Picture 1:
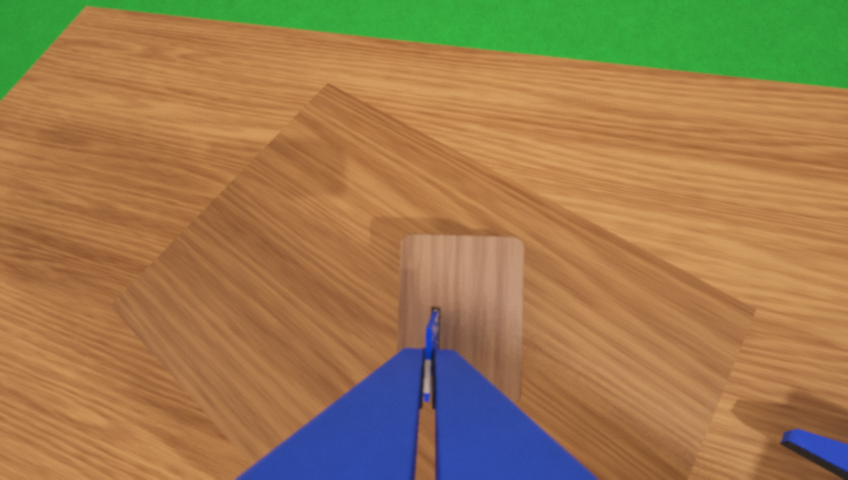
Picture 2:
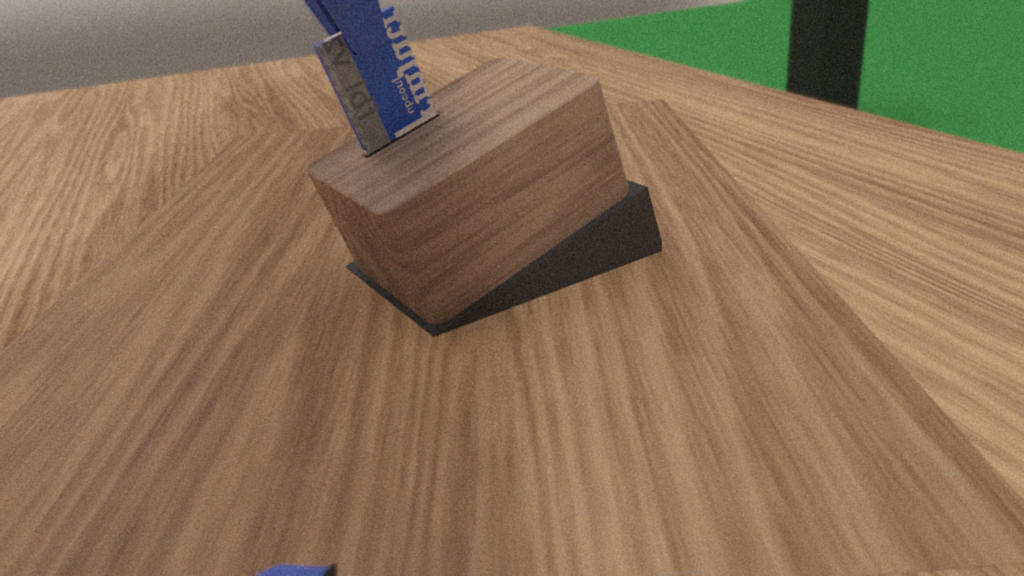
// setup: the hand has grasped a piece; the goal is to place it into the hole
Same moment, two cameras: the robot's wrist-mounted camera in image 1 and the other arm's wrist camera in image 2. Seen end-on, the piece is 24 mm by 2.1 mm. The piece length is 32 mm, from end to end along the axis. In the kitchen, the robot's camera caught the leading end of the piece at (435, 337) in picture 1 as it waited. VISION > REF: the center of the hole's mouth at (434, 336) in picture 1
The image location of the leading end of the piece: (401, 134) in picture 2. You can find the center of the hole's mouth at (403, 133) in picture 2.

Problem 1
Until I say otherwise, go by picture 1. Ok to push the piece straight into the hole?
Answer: Yes. It's lined up and straight, so push it straight in.
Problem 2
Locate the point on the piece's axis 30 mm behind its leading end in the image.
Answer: (428, 362)
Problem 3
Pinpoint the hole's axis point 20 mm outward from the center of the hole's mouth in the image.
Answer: (430, 351)
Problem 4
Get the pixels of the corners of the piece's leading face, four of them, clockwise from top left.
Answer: (433, 309), (438, 310), (436, 365), (431, 365)
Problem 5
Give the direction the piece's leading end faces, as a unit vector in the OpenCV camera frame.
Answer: [0.12, 0.05, 0.99]
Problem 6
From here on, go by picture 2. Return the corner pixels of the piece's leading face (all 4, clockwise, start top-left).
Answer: (364, 154), (434, 113), (438, 114), (367, 155)
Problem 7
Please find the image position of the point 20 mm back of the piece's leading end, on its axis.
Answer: (372, 68)
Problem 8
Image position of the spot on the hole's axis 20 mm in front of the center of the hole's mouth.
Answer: (373, 68)
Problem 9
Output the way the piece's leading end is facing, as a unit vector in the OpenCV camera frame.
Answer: [0.31, 0.78, 0.55]
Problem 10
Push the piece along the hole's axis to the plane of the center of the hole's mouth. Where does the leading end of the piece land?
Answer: (402, 134)
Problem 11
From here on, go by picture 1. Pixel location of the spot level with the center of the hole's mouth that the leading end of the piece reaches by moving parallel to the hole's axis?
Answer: (435, 337)
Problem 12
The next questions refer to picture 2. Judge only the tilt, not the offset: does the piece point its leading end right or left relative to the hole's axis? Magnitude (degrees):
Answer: 0°
